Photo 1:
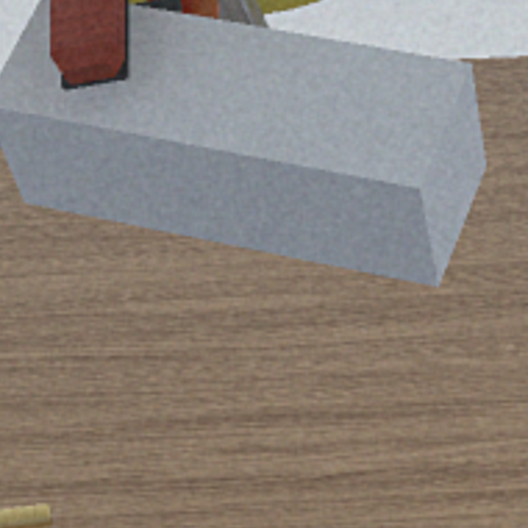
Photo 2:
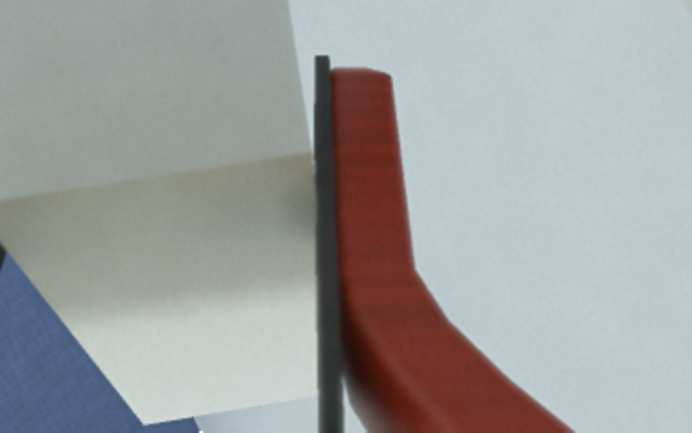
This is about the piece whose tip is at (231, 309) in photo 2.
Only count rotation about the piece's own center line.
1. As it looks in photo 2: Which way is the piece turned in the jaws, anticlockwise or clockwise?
Anticlockwise
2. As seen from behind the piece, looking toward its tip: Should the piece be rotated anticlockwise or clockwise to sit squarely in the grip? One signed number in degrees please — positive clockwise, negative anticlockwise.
8
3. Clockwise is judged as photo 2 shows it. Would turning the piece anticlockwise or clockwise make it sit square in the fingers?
Clockwise
